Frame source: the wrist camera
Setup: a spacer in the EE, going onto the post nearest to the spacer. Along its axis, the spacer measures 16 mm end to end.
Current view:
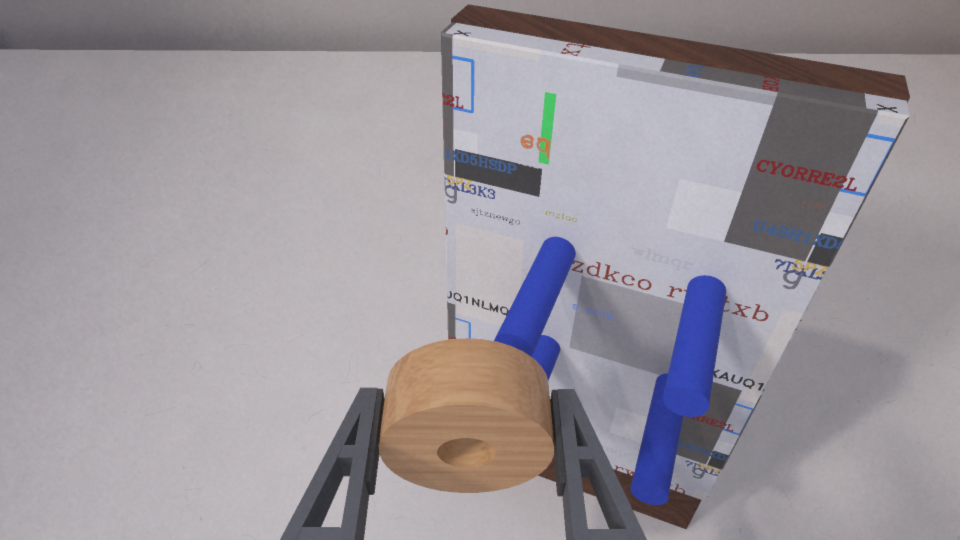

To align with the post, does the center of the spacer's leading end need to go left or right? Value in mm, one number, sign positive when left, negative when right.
-5.4

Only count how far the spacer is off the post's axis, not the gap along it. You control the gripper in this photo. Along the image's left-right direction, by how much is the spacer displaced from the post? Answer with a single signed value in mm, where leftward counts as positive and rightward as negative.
+5.4 mm

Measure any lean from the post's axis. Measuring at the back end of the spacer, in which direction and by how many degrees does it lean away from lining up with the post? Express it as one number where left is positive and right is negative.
-22°

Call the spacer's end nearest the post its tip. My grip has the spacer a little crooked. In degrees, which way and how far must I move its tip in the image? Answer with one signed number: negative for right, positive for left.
-22°

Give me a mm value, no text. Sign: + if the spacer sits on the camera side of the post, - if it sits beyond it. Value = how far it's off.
-1.5

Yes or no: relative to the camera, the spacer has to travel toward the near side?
Yes
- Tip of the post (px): (512, 348)
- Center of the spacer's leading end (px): (467, 388)
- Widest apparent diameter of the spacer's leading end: 161 px
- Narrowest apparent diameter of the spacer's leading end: 92 px
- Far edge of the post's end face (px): (507, 359)
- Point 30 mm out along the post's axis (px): (464, 450)
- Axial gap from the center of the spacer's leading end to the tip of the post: 14.9 mm
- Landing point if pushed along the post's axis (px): (491, 342)
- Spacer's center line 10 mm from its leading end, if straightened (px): (450, 422)
